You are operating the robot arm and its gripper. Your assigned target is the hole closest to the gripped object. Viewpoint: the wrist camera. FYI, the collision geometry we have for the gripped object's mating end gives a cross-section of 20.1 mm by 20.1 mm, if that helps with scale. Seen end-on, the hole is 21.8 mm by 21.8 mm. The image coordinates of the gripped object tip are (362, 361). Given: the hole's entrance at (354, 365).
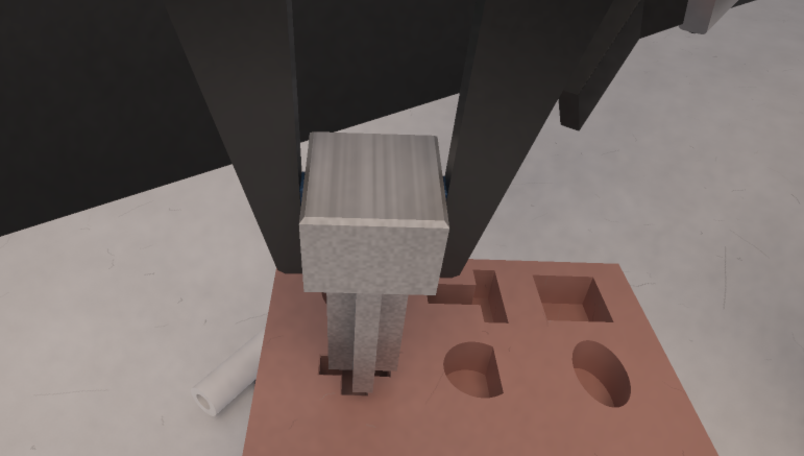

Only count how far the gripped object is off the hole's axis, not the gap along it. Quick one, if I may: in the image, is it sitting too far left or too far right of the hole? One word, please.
right
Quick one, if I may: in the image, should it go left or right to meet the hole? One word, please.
left
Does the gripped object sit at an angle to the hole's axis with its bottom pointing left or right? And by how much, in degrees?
0°
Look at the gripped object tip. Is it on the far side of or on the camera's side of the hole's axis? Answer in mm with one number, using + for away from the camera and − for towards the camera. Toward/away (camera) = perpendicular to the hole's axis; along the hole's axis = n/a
-5.1
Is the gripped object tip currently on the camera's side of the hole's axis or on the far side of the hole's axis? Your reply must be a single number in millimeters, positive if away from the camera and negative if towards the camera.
-5.1
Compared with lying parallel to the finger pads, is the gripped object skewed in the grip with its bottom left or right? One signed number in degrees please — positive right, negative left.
0
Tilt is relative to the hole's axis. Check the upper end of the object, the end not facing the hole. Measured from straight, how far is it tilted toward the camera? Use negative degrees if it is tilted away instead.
8°
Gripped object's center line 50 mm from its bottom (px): (369, 248)
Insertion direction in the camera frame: [-0.04, 0.77, 0.63]
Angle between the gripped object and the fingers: 0°
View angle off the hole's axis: 39°
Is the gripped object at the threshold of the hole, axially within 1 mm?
No
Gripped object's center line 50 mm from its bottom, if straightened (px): (371, 227)
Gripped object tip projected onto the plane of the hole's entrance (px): (361, 378)
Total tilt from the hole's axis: 8°
